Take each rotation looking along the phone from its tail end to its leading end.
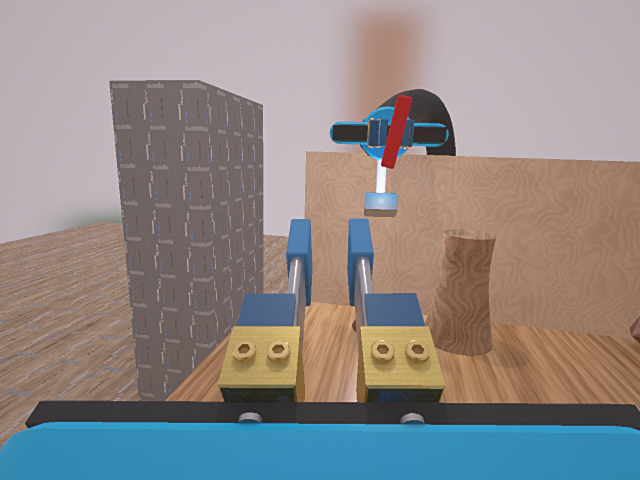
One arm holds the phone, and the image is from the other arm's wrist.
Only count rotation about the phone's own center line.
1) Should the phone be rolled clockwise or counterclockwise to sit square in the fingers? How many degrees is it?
Clockwise, 10.2 deg
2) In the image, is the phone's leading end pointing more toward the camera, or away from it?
Toward
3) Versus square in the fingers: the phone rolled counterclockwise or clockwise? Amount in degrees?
Counterclockwise, 10.2 deg
